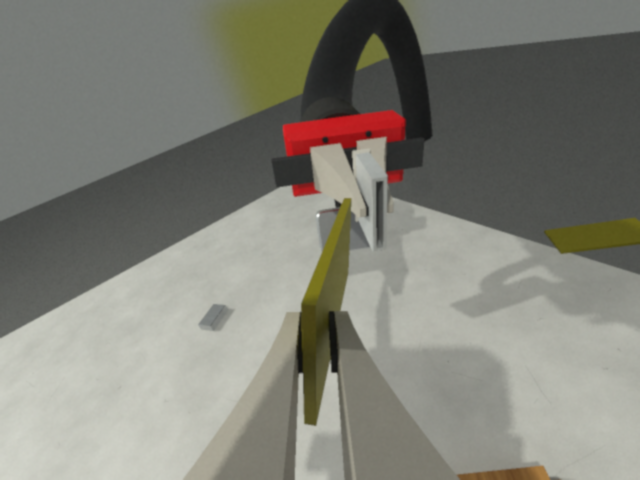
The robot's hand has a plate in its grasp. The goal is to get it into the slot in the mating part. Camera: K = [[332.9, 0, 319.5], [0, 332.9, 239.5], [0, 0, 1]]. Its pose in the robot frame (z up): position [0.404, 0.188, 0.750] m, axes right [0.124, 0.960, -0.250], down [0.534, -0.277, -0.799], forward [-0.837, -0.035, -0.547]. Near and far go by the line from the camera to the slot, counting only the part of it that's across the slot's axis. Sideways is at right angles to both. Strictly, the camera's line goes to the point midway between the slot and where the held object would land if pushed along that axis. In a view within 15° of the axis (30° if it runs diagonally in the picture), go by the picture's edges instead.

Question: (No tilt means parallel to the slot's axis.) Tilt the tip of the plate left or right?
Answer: Left

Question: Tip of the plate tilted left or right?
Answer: Right

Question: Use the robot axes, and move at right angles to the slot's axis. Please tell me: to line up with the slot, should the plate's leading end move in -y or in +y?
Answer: +y

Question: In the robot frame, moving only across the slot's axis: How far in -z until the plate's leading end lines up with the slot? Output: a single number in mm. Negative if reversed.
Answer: 2.1

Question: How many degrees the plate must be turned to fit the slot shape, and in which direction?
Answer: 6° counterclockwise

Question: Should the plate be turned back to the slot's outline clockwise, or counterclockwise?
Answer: counterclockwise

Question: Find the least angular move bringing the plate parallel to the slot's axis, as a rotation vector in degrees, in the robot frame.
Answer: [0, 14, 15]

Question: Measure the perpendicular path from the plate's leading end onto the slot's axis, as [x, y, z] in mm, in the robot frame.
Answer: [0.0, 22.2, -2.1]

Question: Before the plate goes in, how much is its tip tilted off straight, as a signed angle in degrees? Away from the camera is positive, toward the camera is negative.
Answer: +16°

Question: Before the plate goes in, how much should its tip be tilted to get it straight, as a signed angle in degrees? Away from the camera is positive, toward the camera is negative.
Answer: -16°

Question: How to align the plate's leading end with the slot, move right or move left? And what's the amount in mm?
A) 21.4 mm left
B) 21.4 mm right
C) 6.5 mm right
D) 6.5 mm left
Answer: B

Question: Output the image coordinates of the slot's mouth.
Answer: x=379, y=216

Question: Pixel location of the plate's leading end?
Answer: x=346, y=237

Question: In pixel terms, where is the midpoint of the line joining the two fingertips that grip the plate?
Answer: x=317, y=318

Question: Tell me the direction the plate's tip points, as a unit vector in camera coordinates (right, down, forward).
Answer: [0.18, -0.39, 0.90]

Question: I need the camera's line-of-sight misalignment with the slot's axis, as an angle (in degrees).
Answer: 34°

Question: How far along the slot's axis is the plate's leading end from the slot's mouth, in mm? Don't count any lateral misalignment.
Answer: 13.6 mm

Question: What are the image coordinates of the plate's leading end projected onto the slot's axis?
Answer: x=386, y=228

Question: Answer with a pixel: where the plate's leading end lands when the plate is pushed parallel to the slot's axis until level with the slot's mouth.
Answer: x=341, y=224
